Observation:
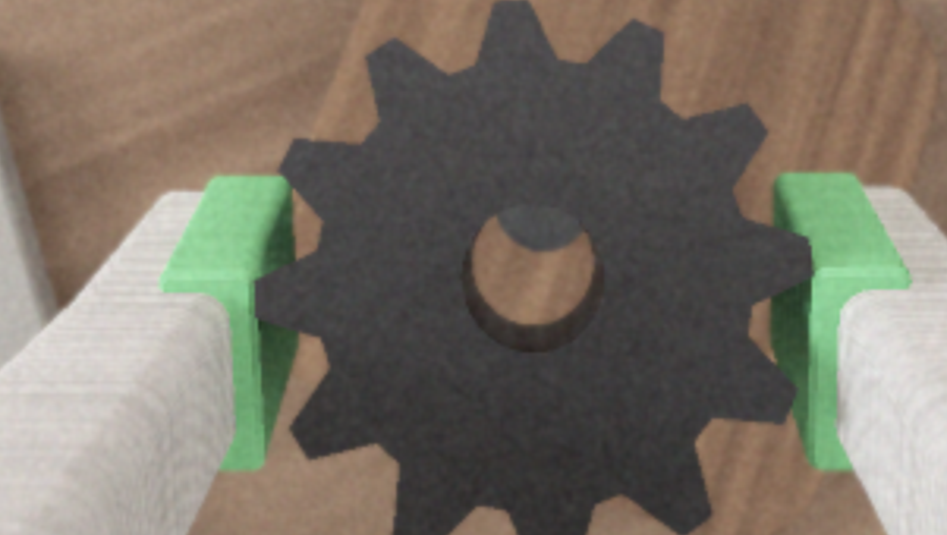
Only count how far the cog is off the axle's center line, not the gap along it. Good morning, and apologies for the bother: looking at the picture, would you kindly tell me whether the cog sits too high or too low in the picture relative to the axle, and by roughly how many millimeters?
Too low, by 4.6 mm

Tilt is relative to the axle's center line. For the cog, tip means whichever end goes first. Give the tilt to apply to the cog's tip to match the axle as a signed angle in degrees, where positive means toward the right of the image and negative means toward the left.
-2°

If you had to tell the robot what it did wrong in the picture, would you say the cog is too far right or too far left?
I'd say it's too far left.

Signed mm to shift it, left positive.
-1.6 mm
